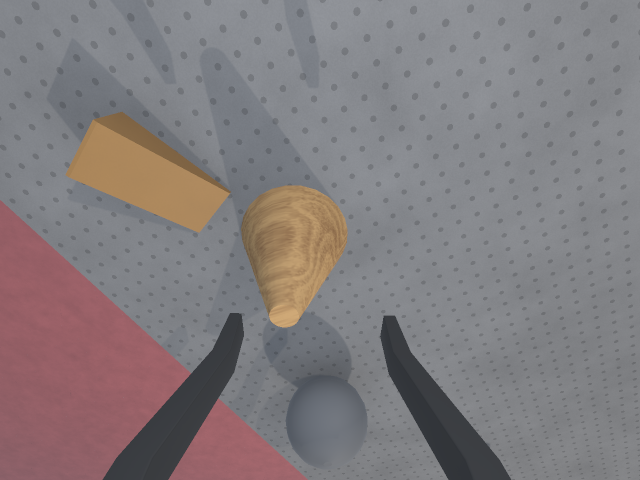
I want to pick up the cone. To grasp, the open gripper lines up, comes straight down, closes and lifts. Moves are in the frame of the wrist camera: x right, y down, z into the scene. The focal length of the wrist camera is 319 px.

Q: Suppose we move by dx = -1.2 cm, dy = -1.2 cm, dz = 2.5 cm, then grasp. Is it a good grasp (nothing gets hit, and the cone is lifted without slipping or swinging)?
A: Yes.

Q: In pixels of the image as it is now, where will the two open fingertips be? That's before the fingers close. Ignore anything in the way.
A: [232, 290] and [351, 292]

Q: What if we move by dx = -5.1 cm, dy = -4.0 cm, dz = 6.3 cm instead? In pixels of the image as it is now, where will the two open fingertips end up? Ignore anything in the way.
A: [188, 239] and [286, 241]

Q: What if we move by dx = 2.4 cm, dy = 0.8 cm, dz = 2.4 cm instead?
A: [298, 326] and [417, 328]

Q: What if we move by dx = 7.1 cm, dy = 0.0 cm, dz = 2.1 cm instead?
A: [385, 314] and [506, 315]

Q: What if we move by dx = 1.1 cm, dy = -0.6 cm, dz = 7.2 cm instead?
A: [283, 288] and [377, 290]
